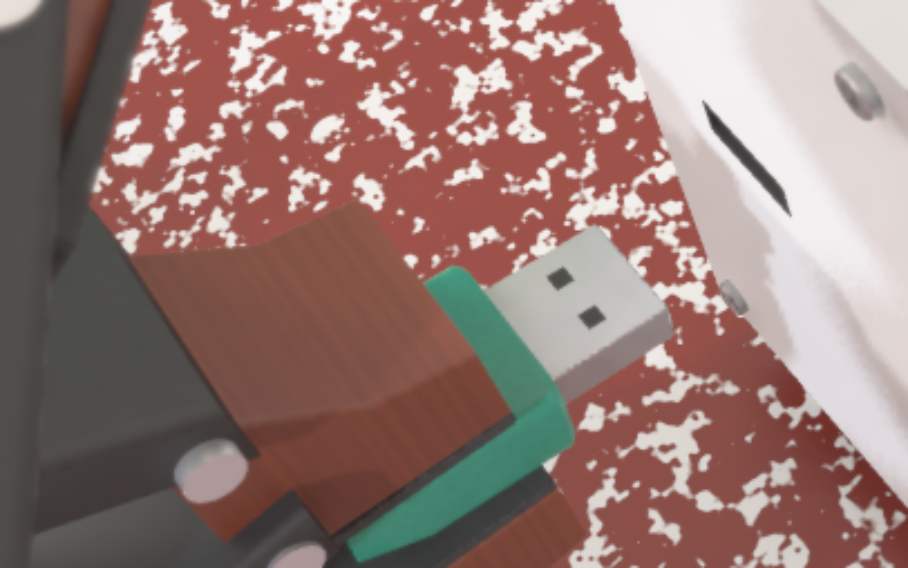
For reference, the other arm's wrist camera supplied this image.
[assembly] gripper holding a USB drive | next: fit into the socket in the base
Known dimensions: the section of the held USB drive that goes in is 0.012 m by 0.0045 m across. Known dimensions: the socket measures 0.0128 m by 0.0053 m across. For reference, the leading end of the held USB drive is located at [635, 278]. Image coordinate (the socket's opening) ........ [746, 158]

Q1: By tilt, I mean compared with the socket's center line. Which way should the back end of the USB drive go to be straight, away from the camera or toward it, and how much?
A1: Away from the camera, 4 degrees.
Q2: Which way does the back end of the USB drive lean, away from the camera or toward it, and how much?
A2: Toward the camera, 4 degrees.
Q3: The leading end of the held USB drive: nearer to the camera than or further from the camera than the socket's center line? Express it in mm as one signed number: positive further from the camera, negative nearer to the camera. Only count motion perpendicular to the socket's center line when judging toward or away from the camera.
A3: 5.4
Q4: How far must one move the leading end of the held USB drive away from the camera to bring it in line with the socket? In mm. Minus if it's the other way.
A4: -5.4
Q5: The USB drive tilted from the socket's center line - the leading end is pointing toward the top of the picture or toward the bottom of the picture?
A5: Down
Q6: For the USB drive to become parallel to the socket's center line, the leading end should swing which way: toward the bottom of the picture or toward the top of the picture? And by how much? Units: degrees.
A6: 3° up
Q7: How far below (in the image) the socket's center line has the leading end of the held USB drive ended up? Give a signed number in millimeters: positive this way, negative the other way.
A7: 3.2
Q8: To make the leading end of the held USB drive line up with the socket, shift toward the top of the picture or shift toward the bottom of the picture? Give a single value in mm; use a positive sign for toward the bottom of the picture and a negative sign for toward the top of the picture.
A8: -3.2
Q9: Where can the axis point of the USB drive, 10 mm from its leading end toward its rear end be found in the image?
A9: [538, 338]
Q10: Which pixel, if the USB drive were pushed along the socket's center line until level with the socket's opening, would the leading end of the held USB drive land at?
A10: [757, 195]
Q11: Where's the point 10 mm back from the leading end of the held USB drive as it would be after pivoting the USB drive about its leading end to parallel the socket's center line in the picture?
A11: [540, 343]
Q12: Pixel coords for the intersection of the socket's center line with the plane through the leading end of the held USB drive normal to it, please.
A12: [621, 243]
